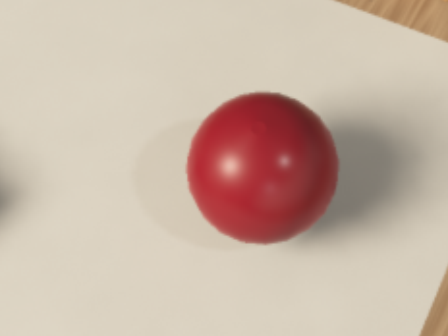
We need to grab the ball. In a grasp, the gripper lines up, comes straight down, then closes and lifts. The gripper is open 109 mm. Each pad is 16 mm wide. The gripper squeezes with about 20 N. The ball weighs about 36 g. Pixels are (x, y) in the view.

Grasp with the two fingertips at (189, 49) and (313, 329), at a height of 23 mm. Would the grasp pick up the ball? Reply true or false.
true
